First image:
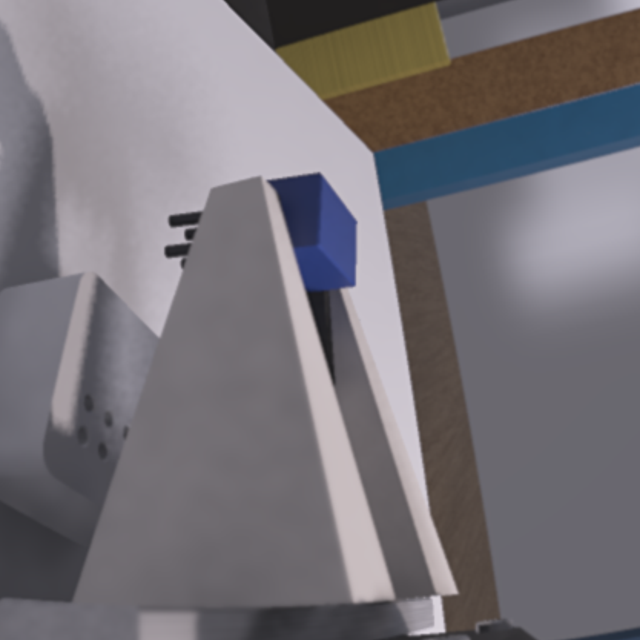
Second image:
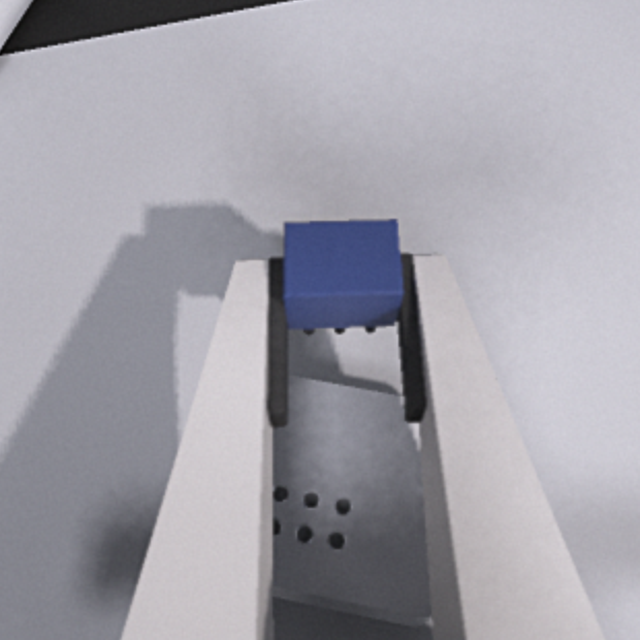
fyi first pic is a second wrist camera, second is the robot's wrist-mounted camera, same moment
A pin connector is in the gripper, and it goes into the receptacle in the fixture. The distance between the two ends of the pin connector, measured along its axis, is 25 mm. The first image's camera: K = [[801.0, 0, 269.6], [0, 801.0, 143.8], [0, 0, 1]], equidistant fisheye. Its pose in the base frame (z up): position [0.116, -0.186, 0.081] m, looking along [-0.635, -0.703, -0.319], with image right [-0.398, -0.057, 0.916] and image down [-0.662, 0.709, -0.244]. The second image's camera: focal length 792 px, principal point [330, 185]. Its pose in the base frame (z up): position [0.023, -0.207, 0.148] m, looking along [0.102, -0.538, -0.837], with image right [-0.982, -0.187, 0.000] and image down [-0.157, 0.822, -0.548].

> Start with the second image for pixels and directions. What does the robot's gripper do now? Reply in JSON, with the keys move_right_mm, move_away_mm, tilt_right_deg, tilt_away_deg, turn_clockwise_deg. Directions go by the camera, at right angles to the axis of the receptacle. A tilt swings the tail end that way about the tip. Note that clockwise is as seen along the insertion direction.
{"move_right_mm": -5.7, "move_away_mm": -30.1, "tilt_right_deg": 0, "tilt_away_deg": 6, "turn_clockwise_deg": 13}
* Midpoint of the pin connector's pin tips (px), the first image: [185, 249]
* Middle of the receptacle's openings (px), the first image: [107, 435]
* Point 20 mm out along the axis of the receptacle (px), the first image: [234, 421]
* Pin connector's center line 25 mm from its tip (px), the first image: [336, 232]
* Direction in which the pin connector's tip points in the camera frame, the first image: [-0.92, 0.15, 0.37]
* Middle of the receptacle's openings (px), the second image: [308, 516]
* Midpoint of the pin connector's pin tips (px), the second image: [339, 313]
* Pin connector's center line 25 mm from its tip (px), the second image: [342, 257]
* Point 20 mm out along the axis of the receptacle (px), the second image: [304, 487]
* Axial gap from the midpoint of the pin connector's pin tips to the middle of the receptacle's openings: 9.0 mm
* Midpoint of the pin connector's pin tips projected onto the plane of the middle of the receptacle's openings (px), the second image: [338, 334]
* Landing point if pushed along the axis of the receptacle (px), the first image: [136, 260]
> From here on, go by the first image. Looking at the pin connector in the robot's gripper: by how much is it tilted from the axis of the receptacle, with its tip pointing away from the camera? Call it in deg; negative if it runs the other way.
2
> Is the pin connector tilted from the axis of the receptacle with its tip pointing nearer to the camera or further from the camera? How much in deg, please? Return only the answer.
Further, 2°
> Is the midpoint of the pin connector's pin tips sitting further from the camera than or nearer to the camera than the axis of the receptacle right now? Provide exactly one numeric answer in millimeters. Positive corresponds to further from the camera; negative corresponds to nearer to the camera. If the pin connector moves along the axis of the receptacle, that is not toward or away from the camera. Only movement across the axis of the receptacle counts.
16.9
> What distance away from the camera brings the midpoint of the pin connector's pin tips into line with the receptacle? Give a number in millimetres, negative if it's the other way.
-16.9
